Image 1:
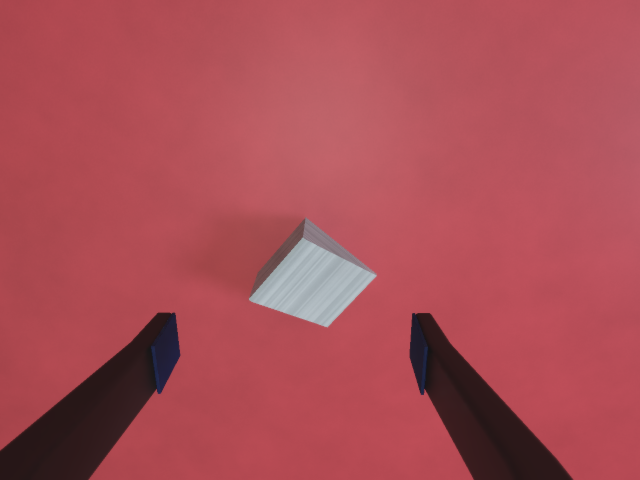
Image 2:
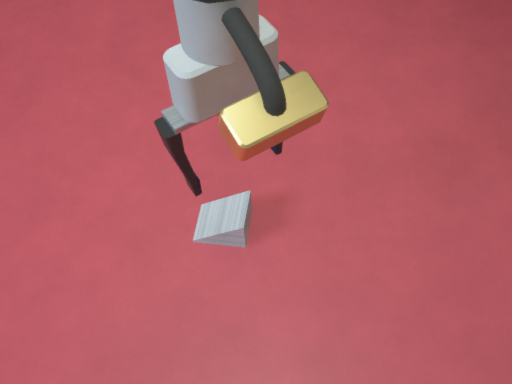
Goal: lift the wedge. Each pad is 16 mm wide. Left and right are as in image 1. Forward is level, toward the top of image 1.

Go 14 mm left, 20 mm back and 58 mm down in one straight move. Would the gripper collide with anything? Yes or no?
No
